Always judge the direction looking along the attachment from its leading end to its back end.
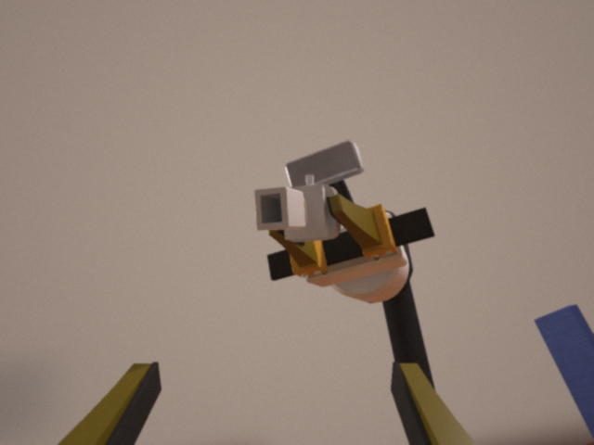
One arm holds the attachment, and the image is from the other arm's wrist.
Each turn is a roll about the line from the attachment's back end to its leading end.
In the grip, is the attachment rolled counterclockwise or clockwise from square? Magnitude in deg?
13° clockwise
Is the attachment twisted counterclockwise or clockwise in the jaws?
Clockwise
